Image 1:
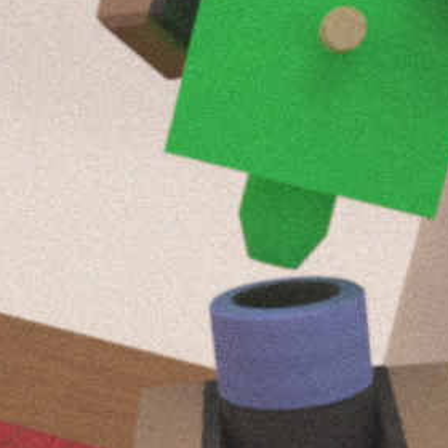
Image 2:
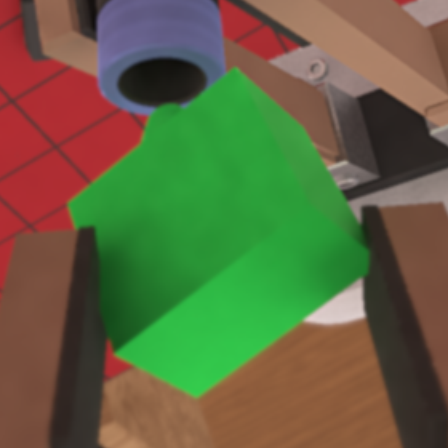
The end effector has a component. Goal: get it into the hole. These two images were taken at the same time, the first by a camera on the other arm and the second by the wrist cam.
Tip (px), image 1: [272, 262]
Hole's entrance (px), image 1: [286, 294]
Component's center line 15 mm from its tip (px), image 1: [311, 109]
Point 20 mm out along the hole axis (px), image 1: [264, 89]
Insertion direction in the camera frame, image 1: [0.11, 0.98, 0.17]
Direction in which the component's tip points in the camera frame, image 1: [-0.24, 0.97, 0.08]
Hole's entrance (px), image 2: [162, 83]
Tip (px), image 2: [166, 119]
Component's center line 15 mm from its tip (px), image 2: [205, 208]
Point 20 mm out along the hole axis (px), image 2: [170, 235]
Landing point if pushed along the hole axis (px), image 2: [165, 93]
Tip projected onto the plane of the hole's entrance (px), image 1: [276, 300]
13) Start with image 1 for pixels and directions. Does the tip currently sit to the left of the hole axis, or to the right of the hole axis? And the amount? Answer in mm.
1 mm left
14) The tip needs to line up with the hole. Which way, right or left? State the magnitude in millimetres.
1 mm right
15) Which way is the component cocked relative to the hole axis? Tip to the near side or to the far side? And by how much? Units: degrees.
5° to the near side
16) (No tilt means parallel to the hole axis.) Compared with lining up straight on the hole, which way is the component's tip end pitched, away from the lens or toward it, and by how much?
Toward the lens, 5°
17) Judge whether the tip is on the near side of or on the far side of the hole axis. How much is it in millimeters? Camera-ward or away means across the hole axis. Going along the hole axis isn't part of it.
2 mm to the near side
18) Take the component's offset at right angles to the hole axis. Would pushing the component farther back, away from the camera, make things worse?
No
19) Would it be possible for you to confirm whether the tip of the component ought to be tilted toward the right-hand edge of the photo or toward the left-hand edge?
It ought to be tilted toward the right-hand edge.
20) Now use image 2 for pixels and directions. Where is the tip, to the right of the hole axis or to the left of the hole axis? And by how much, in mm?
0 mm
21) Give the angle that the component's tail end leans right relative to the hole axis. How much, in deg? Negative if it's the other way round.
14
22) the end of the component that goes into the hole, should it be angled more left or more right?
right
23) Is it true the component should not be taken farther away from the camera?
Yes
